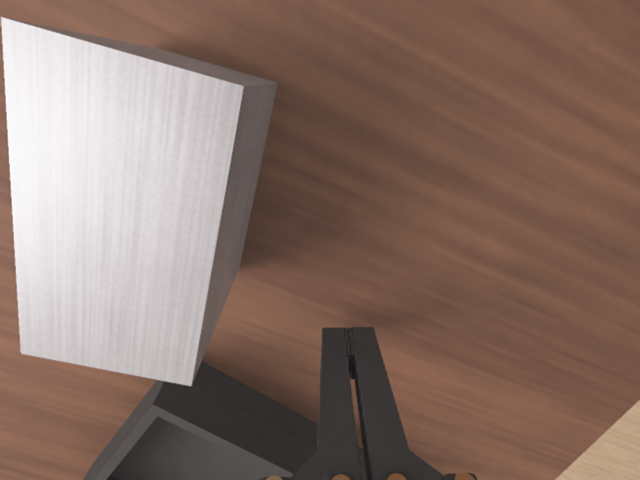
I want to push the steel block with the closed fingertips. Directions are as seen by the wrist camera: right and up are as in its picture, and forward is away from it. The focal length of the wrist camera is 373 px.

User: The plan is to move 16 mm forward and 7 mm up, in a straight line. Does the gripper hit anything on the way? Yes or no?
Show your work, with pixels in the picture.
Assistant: Path of the gripper's tip: (347, 339) to (344, 314)
Height above the table: 12 mm to -5 mm
After 13 mm, a finger hits the table at (348, 309).
Answer: Yes
